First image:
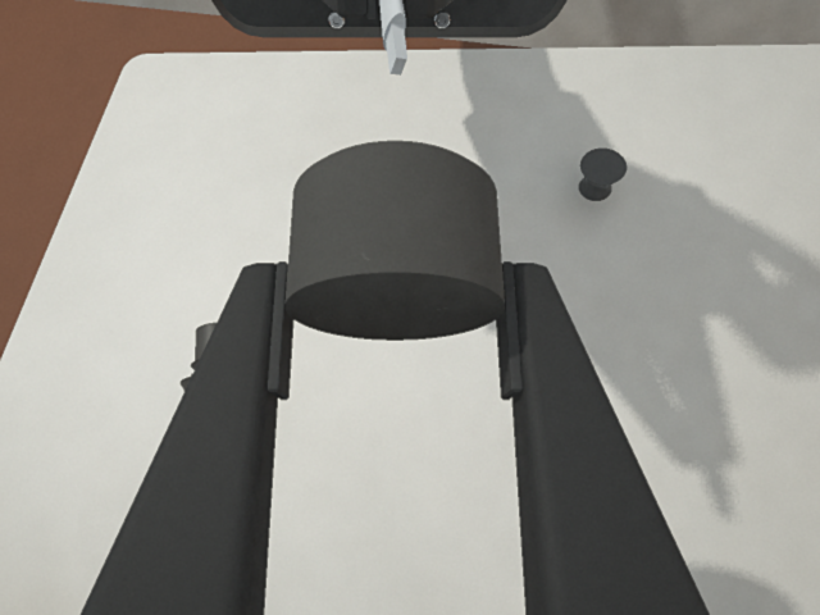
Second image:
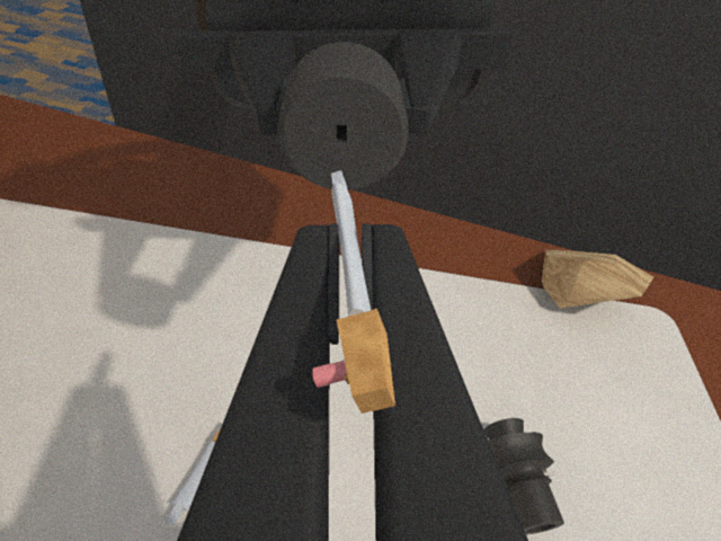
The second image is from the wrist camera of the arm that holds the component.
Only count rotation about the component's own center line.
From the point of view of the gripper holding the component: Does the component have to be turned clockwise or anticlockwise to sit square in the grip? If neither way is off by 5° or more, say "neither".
Clockwise
